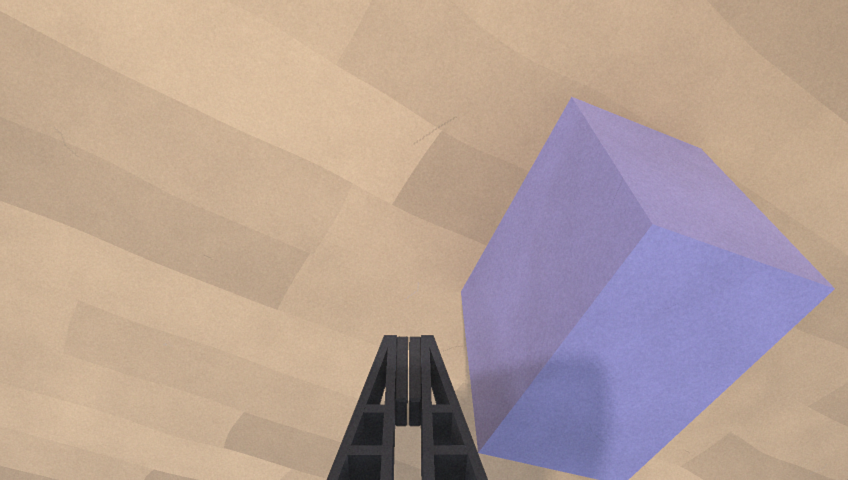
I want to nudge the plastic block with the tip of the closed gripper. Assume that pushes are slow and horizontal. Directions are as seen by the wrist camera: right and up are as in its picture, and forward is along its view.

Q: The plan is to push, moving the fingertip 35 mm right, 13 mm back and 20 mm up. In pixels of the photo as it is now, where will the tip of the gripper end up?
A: (586, 261)

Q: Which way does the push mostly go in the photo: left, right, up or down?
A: right

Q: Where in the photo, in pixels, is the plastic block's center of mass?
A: (597, 290)

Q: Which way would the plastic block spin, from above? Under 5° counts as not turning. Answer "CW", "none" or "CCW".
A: CW
